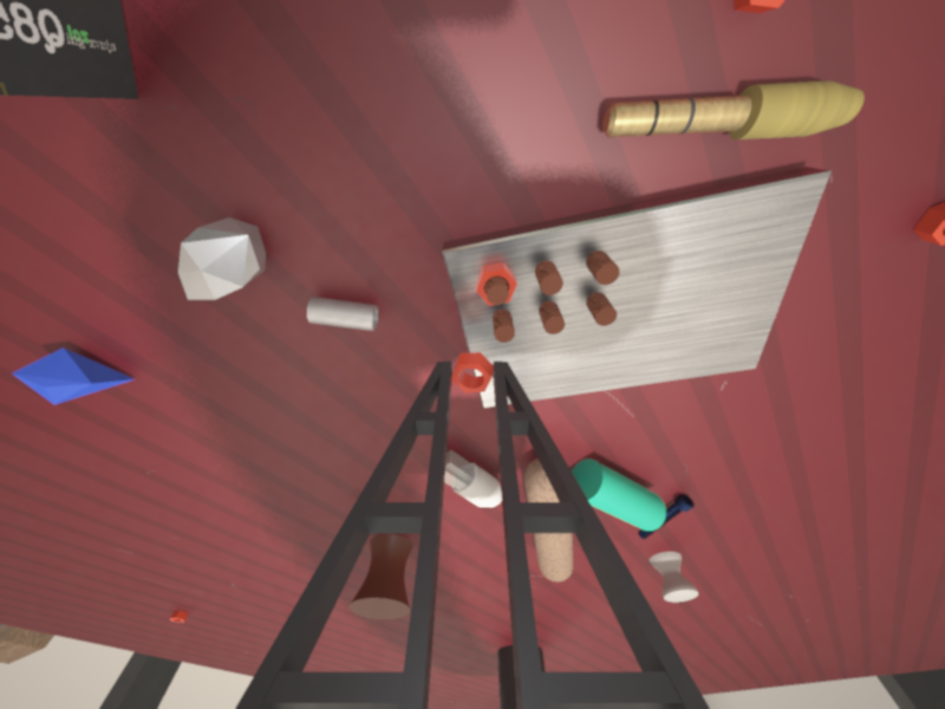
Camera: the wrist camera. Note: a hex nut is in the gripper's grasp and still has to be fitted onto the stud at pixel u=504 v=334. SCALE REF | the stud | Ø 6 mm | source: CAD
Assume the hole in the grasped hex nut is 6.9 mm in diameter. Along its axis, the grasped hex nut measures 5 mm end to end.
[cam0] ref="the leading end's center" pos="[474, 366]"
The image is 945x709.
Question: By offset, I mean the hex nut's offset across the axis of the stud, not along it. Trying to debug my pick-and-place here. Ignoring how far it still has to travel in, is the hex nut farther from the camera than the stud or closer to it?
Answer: Farther
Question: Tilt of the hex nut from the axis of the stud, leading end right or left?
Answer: Right
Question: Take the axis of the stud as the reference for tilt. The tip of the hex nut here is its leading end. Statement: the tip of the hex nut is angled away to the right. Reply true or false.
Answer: true
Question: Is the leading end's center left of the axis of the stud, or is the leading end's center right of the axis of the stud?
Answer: Left
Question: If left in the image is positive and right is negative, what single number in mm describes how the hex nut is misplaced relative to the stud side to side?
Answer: +8.9 mm
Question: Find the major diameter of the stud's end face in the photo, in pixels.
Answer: 21 px
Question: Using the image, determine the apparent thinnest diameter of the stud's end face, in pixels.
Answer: 17 px
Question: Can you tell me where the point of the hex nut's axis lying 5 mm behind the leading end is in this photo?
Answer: [471, 378]
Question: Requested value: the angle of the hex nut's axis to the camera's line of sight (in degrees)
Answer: 40.5°
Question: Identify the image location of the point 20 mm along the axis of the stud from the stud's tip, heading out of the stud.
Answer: [511, 382]
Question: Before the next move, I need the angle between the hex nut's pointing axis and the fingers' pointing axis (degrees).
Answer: 9.8°
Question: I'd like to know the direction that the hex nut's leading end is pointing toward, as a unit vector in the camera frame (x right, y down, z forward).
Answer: [0.17, -0.60, 0.78]
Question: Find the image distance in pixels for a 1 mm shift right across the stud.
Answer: 3.6
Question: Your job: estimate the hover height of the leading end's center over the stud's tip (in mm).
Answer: 7.1 mm
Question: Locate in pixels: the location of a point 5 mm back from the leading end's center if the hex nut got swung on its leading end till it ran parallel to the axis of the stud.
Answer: [474, 378]
